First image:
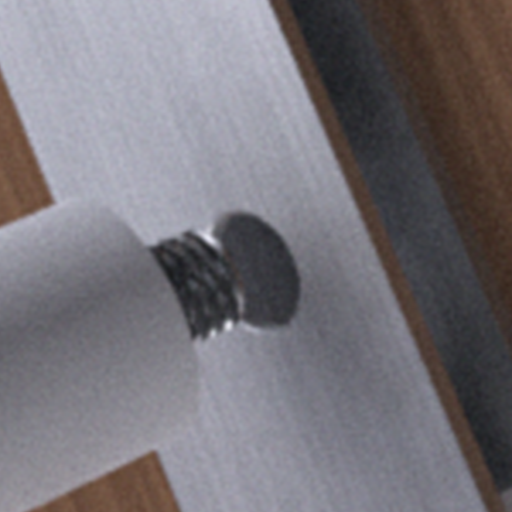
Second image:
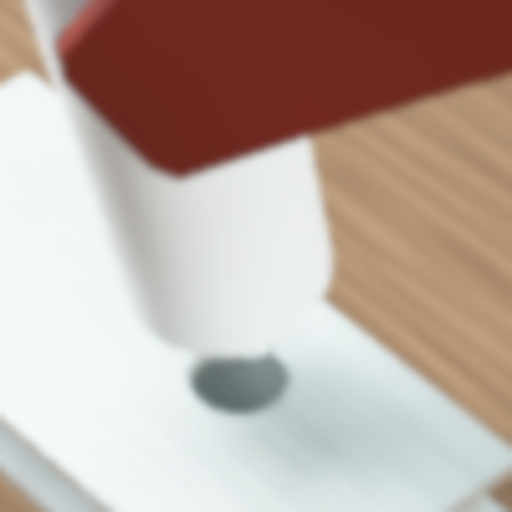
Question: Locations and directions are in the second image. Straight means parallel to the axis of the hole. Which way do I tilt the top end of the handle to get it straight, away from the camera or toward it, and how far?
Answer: Away from the camera, 9 degrees
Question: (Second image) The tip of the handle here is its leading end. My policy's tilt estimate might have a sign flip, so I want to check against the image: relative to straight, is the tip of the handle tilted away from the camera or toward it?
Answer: The tip is tilted away from the camera.
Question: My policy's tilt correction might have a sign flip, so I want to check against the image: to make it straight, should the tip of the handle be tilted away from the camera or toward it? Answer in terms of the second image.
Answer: The tip should be tilted toward the camera.
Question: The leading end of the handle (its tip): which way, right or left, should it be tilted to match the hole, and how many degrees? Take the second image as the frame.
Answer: Left, 8°
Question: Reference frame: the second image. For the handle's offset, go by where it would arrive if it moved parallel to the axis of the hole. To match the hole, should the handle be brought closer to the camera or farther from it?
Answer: Closer
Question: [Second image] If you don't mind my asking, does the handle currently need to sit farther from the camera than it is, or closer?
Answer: closer
